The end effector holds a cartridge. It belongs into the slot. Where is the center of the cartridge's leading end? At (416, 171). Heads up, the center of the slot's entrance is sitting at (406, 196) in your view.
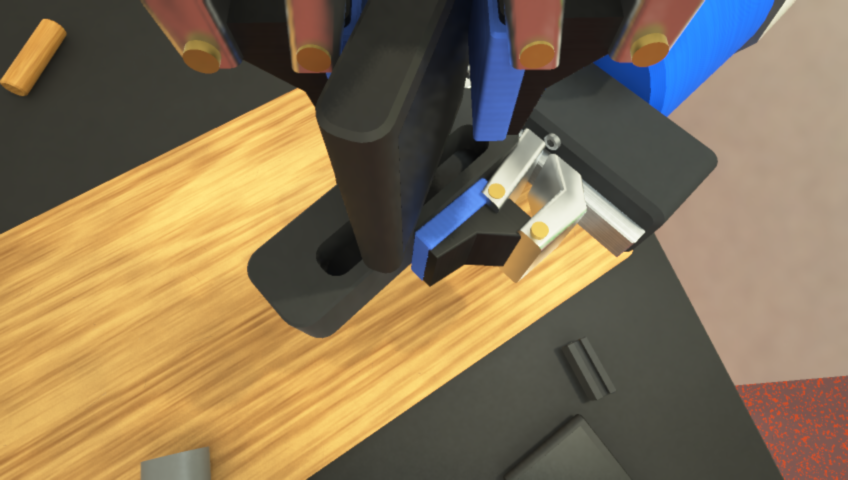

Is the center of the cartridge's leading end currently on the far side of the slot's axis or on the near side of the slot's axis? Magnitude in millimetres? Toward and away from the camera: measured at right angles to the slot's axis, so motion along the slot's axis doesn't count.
4.2 mm to the far side

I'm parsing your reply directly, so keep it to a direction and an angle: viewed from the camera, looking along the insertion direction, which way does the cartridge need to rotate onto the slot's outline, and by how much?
clockwise 28°

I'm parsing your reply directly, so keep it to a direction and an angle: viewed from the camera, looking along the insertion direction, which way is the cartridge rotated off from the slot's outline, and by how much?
counterclockwise 28°

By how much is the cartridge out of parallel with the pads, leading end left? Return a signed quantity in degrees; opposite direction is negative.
2

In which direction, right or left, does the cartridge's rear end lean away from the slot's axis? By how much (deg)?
3 degrees right

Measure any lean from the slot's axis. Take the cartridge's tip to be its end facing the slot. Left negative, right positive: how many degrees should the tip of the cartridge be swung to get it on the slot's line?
3°

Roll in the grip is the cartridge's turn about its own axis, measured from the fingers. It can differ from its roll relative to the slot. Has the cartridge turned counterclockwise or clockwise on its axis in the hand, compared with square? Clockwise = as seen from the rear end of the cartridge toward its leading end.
clockwise
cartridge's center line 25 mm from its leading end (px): (417, 112)

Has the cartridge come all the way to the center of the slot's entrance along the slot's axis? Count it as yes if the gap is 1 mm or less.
no
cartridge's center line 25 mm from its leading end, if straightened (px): (410, 112)
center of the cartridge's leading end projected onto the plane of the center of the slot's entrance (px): (416, 180)
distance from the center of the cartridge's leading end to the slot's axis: 5.3 mm
